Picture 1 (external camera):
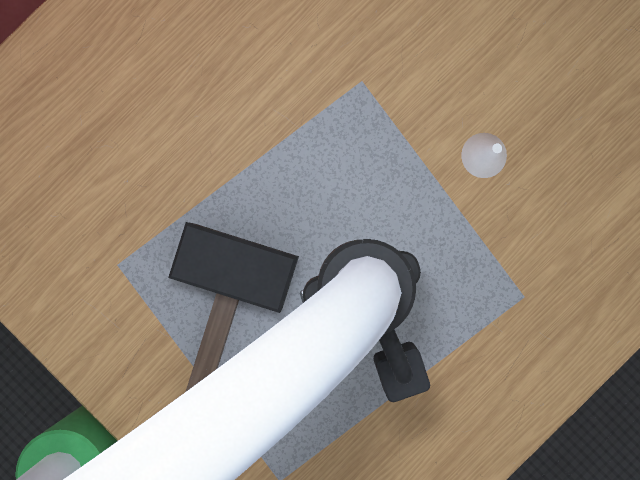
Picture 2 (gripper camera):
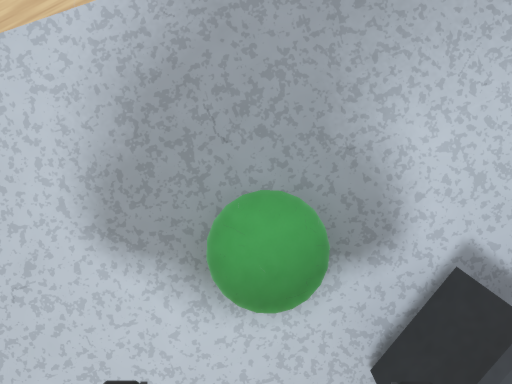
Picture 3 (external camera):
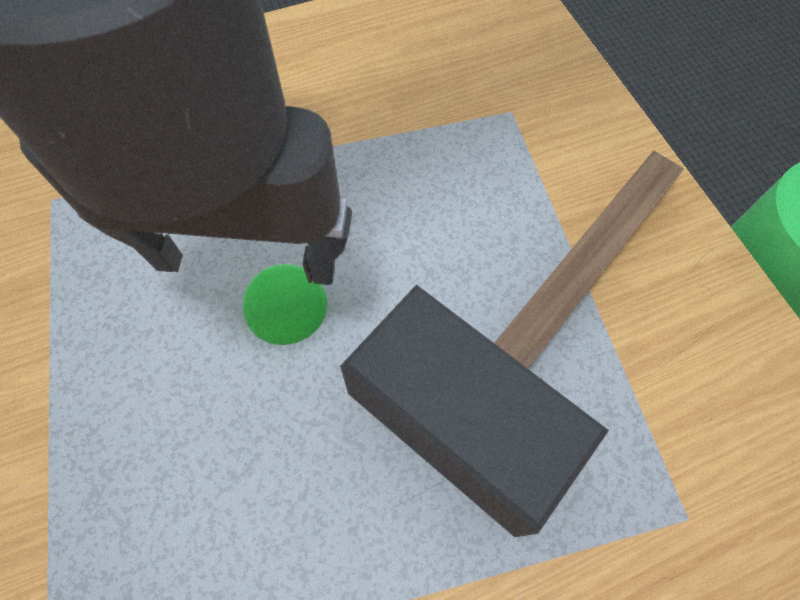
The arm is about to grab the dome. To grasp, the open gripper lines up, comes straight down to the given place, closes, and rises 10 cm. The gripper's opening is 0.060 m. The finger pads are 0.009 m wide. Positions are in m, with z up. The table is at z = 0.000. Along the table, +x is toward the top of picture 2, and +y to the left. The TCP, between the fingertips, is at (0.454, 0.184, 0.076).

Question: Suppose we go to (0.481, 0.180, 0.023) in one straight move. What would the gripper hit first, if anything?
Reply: Nothing
